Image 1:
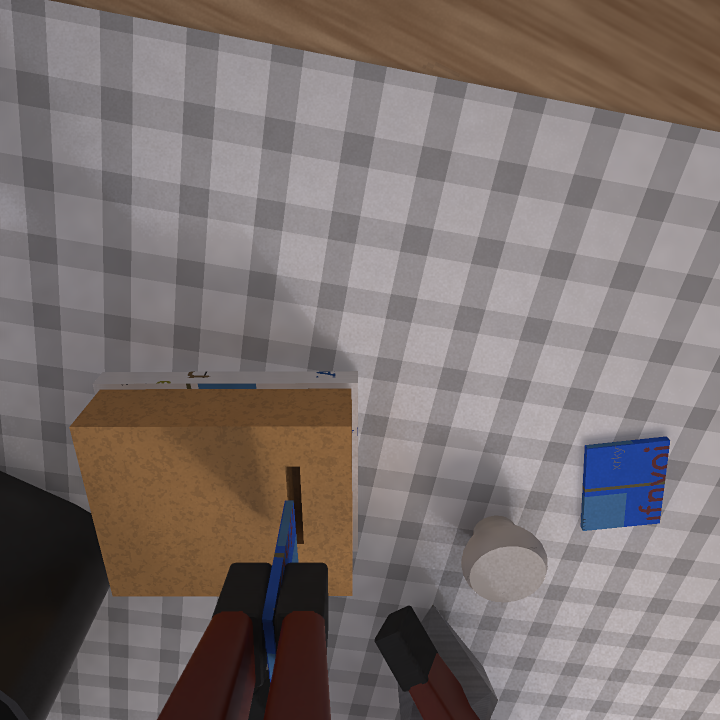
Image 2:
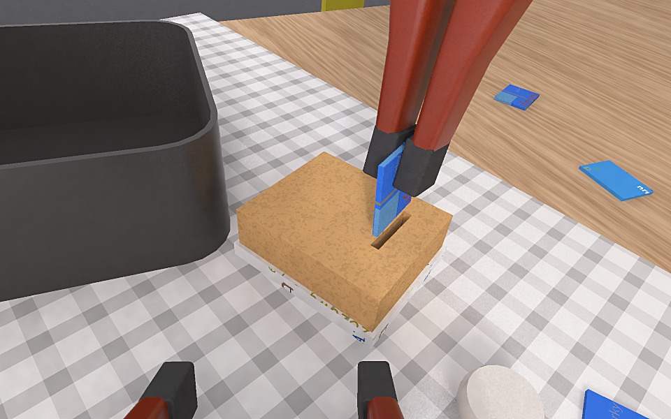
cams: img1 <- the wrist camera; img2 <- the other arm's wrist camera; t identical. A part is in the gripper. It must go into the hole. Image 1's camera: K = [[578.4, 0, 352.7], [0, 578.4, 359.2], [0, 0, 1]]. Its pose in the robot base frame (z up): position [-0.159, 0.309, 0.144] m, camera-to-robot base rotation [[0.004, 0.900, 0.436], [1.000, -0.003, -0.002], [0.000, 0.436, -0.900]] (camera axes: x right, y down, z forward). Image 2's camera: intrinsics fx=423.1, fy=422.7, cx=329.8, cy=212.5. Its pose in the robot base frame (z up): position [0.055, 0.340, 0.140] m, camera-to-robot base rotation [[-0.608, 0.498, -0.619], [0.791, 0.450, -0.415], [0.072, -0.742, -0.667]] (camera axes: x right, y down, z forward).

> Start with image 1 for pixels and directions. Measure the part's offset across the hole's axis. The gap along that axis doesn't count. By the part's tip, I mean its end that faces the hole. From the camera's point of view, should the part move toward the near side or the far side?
Toward the near side.
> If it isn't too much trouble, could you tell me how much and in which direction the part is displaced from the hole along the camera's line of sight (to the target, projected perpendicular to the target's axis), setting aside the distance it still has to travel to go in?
2.3 mm away from the camera
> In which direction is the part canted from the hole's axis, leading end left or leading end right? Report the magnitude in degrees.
1° right
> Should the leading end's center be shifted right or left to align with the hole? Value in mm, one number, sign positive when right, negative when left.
-0.3
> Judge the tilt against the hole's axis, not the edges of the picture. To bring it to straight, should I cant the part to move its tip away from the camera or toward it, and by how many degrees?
Tip away from the camera, 5°
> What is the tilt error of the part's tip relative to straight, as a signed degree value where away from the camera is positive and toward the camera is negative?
-5°
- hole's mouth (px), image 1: (294, 506)
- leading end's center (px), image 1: (292, 535)
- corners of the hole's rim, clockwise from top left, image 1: (285, 466), (299, 466), (303, 544), (290, 544)
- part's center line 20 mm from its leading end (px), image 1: (280, 605)
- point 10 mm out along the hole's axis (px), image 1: (291, 534)
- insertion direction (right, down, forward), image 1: [0.00, -0.44, 0.90]
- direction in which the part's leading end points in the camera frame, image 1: [0.04, -0.51, 0.86]
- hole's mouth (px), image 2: (392, 229)
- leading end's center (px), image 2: (392, 217)
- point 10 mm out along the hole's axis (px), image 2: (396, 210)
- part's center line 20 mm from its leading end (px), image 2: (397, 176)
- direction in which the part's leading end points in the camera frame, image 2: [0.01, 0.71, 0.70]
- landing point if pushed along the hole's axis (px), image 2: (388, 232)
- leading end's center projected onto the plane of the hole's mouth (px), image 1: (295, 513)
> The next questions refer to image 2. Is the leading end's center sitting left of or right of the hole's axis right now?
left
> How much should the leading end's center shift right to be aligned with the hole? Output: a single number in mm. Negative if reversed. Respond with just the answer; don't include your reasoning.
0.9
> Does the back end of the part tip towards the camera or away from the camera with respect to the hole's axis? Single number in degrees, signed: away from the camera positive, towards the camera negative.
-4
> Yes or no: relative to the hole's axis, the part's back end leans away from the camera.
no
